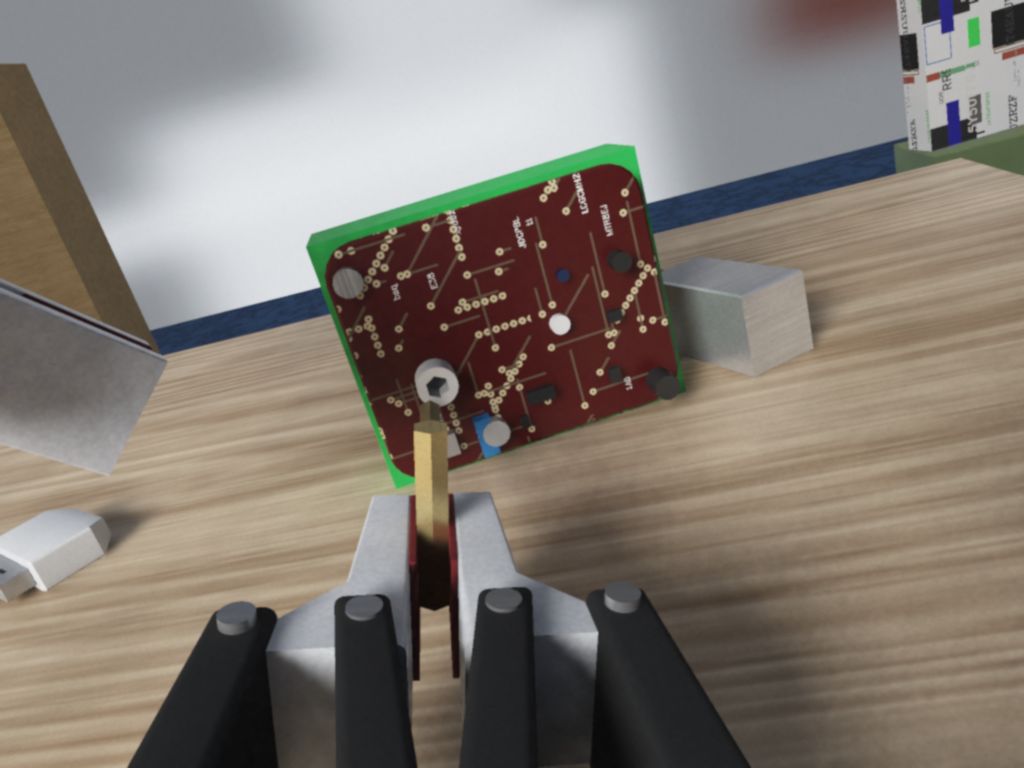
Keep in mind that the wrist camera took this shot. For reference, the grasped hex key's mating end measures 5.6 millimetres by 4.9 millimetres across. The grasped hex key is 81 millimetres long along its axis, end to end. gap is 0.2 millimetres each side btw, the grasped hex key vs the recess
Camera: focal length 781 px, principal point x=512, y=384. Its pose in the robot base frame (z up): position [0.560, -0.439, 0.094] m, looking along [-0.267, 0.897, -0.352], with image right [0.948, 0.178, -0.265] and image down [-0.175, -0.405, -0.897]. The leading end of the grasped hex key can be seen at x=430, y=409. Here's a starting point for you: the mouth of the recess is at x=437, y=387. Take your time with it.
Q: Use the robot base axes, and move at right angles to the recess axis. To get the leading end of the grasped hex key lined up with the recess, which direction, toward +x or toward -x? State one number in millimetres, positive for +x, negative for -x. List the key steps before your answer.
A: Move to the right ≈ 3.4 mm, along [0.93, 0.37, -0.05]
Move further from the camera ≈ -5.2 mm, along [-0.05, -0.02, -1.00]
x: 3.4 × 0.93 + -5.2 × -0.05 = 3.4 mm
So: 3.4

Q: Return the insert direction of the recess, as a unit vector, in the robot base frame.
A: [-0.37, 0.93, 0.00]

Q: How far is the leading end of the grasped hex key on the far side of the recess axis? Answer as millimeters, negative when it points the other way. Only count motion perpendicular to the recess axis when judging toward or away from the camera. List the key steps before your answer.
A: Tip at x=430, y=409, recess at x=437, y=387
Gap along the axis ≈ 0.3 mm
Pushed straight in, it lands at x=429, y=409
Its miss has a component of 19.3 px further from the camera
Scale that way ≈ 3.72 px/mm
Offset = 19.3 / 3.72 = 5.2 mm
So: 5.2

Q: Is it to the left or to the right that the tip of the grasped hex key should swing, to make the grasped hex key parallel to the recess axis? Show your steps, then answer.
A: Tip at x=430, y=409
50 mm back along its center line: x=432, y=502
If it were straight, that would be at x=452, y=498
The difference has a component of 20.4 px to the left
At about 5.21 px/mm, that's 20.4 / 5.21 = 3.9 mm
Its rear end leans asin(3.9 / 50) = 4° that way, so its tip points to the right
So: Left

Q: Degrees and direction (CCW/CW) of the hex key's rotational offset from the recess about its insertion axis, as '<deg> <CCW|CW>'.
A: 16 CW

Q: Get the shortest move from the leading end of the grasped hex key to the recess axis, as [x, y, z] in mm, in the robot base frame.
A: [3.4, 1.3, 5.0]
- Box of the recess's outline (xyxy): [426, 376, 449, 397]
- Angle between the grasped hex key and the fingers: 0 degrees
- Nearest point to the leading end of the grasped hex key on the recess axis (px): x=437, y=387
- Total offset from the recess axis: 6.2 mm
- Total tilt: 5 degrees
